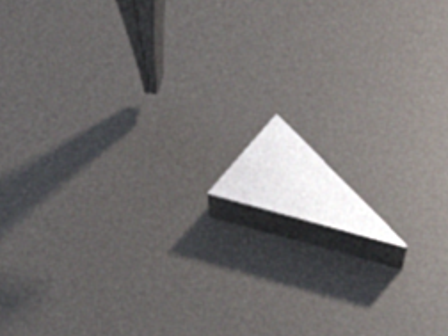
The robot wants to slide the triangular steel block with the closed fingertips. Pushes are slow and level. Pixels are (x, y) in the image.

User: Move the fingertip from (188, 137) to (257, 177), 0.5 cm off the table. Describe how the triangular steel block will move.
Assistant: It slides along with almost no turn.
